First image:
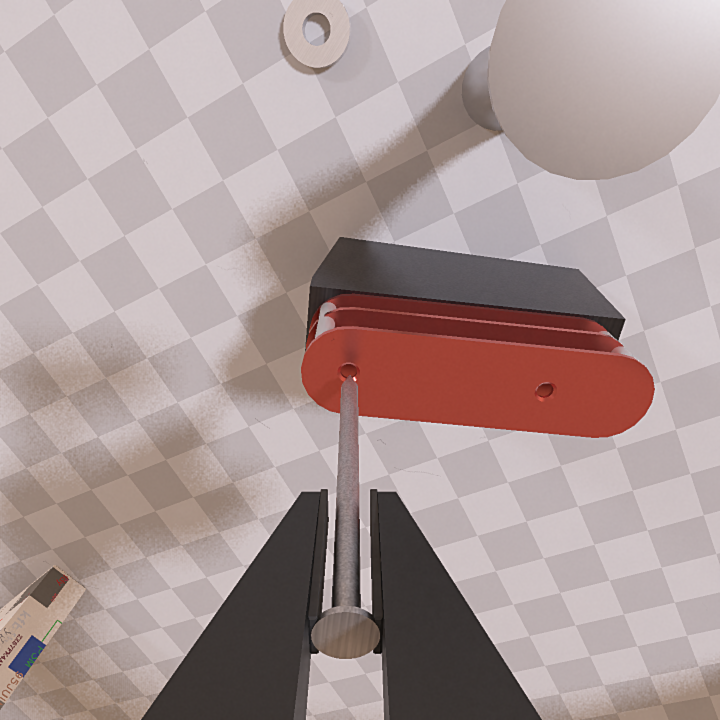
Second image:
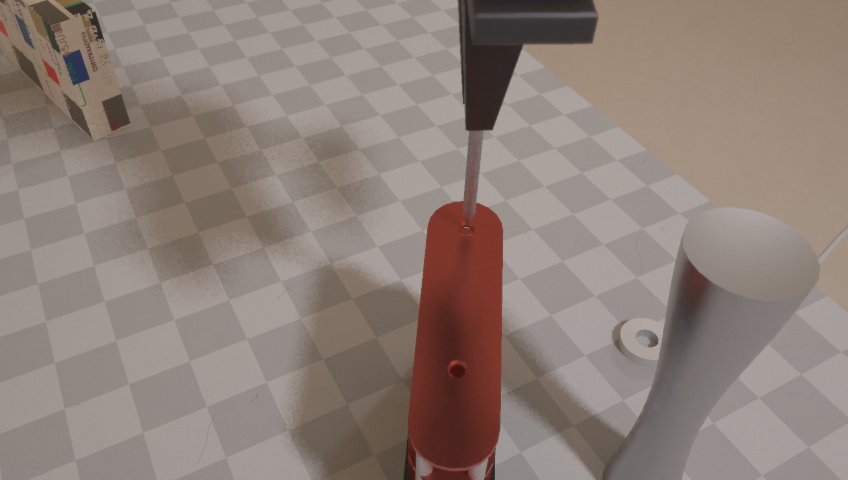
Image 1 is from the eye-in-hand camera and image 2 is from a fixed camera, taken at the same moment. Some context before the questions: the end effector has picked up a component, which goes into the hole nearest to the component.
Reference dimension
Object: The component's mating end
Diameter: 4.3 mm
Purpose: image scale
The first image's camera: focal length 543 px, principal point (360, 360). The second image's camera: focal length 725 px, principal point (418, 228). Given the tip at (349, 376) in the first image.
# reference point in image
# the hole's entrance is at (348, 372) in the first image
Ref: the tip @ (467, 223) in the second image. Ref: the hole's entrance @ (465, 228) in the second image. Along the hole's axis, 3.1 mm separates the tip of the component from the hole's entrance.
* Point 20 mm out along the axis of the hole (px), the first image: (347, 410)
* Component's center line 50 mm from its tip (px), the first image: (347, 500)
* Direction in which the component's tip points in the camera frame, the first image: [-0.01, -0.43, 0.90]
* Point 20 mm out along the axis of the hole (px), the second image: (469, 189)
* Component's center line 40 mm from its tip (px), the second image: (475, 139)
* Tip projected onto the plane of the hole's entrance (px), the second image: (467, 229)
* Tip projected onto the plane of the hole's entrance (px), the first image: (349, 371)
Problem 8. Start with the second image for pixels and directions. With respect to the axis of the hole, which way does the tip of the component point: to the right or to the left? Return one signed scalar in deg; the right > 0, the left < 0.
-0.1
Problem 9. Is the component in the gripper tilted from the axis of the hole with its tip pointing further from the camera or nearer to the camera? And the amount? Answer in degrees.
Further, 0.5°
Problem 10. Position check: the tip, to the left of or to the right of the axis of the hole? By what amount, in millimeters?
Right, 1 mm
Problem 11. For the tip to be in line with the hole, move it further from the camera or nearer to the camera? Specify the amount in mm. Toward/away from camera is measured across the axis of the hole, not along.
0 mm
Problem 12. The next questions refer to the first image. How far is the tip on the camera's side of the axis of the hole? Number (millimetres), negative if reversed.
0
